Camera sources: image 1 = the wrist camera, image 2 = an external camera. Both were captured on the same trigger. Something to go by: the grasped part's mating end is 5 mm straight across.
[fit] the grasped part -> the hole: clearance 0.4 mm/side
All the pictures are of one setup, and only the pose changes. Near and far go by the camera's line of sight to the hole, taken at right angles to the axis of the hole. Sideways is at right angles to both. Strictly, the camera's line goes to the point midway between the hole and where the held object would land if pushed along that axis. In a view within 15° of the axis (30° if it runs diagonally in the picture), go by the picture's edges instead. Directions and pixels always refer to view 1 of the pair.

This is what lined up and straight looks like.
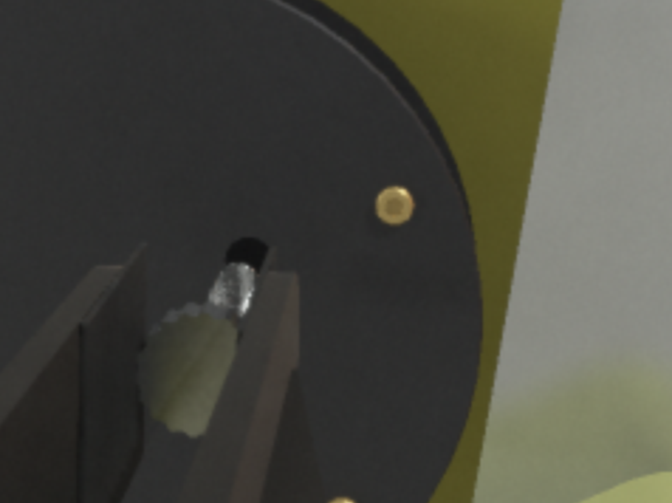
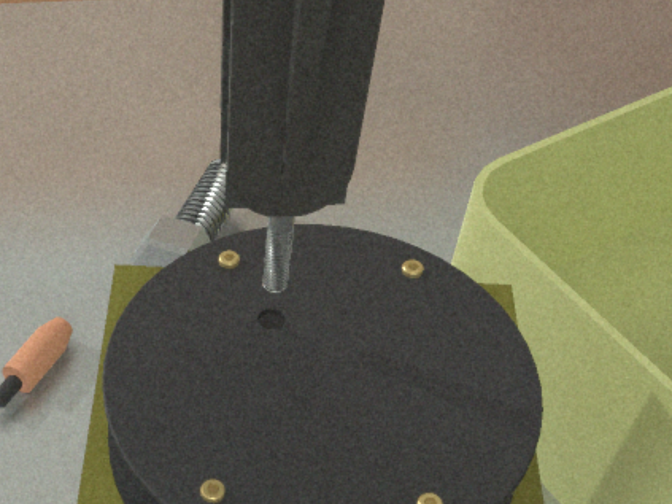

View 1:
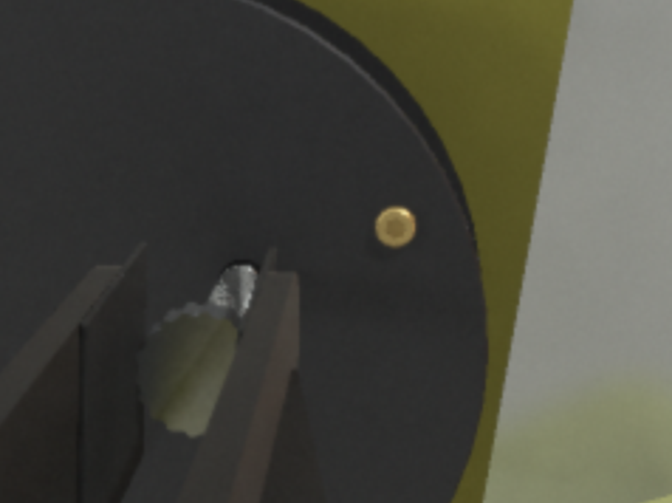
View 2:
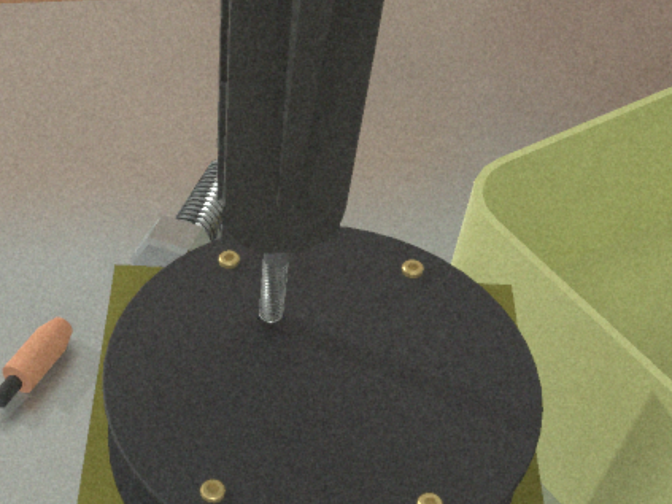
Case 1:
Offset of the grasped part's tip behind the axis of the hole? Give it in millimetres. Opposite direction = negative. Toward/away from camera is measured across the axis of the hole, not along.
-0.2
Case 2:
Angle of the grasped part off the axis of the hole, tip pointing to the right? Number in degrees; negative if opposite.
0
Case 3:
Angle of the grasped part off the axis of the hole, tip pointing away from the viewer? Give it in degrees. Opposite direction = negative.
0
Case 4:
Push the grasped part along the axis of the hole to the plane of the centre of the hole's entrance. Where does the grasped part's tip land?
[241, 281]

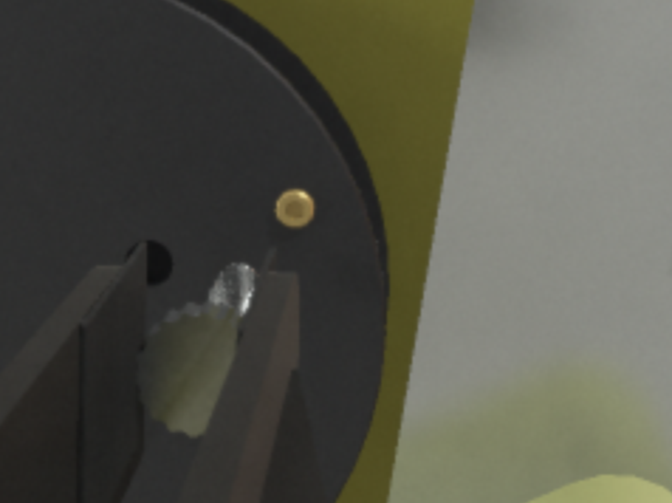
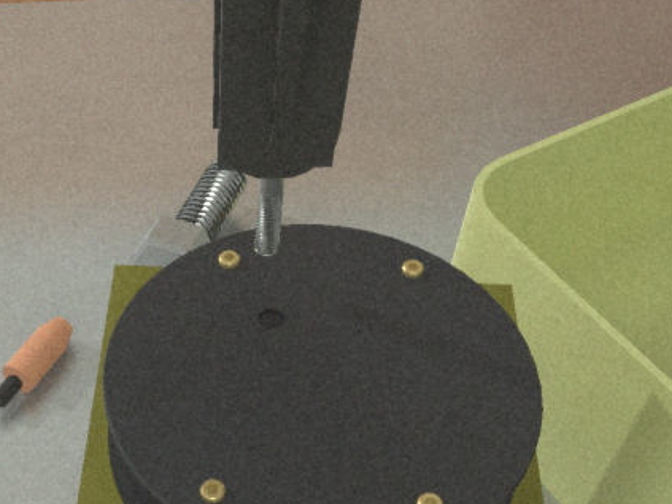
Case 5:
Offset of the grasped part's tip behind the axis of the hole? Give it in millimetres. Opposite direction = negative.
-5.8
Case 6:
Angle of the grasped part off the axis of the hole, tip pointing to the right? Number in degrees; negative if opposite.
0
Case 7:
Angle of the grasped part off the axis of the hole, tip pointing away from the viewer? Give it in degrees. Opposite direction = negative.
0
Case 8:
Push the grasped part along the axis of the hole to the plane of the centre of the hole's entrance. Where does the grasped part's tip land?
[247, 263]

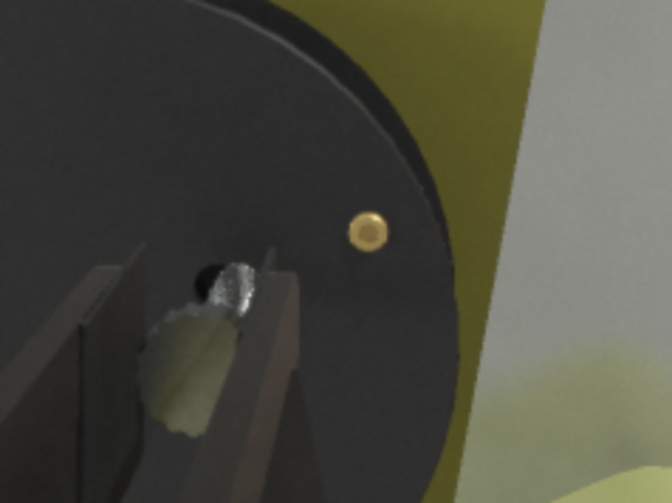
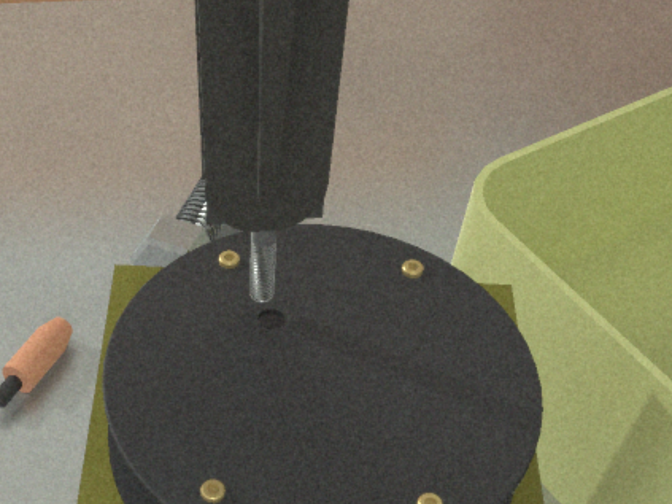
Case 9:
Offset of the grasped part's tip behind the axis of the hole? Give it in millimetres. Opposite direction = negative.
-2.8
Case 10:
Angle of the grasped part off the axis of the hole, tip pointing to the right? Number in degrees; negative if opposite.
1
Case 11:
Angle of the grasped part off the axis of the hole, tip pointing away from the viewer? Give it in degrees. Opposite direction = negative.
2
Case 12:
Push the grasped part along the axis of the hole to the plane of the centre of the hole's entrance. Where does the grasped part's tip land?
[243, 271]
